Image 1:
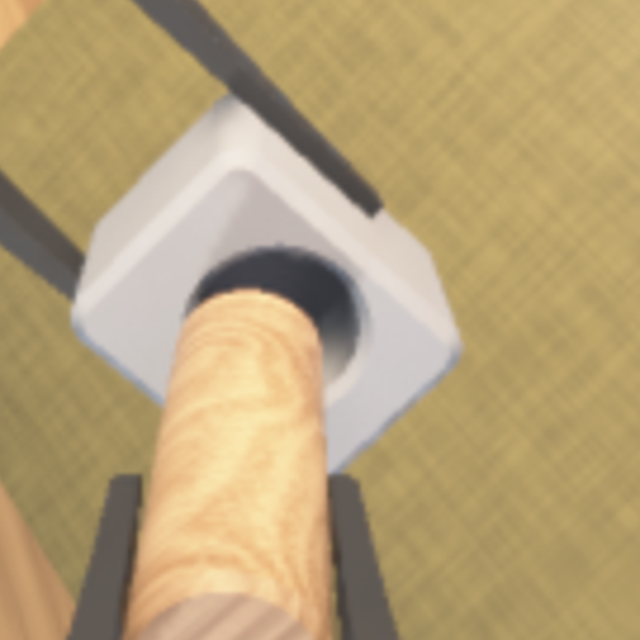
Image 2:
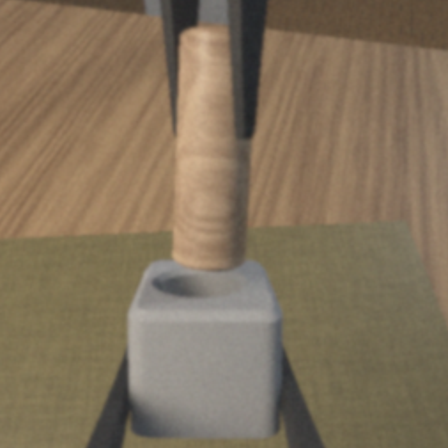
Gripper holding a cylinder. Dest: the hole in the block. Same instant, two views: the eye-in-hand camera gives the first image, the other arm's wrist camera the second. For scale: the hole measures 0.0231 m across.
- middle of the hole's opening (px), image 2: (199, 281)
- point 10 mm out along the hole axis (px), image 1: (278, 368)
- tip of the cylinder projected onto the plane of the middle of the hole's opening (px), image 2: (209, 284)
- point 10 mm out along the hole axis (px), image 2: (199, 245)
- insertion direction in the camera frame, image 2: [0.00, 0.99, 0.11]
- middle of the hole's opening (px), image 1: (276, 334)

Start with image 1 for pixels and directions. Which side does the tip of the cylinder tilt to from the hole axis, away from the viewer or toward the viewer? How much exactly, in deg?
toward, 1°
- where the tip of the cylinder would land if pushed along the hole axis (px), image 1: (248, 333)
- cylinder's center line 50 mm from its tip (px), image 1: (231, 605)

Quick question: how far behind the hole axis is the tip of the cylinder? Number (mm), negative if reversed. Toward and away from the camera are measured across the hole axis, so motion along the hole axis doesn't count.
-0.2
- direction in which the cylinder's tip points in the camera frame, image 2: [-0.04, 0.99, 0.13]
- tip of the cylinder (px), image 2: (209, 261)
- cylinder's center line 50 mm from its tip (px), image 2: (217, 70)
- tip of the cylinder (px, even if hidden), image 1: (248, 354)

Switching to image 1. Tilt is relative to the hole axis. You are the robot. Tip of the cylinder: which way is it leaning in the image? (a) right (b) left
a

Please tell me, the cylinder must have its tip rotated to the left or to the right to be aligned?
To the left.
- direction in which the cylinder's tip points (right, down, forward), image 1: [0.04, -0.29, 0.96]
